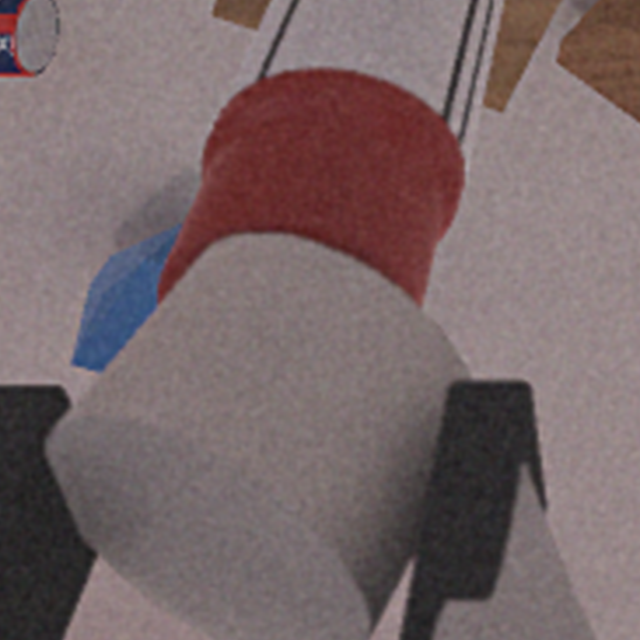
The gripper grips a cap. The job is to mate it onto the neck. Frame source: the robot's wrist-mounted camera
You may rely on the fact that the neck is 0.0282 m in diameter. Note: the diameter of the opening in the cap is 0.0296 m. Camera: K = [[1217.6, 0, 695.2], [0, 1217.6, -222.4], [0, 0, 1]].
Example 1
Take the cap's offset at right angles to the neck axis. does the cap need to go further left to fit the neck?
yes

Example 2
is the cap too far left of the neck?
no

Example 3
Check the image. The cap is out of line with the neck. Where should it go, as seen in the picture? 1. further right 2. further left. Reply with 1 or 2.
2

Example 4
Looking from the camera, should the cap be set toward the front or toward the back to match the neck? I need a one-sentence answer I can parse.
It should be set toward the back.

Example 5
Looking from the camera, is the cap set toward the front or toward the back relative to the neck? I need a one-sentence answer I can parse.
It is set toward the front.

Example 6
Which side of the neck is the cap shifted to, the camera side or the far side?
The camera side, 10.5 mm.

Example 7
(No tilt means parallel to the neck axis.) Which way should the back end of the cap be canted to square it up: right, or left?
It should be canted right.

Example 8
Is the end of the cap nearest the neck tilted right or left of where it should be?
right

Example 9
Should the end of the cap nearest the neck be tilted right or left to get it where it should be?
left
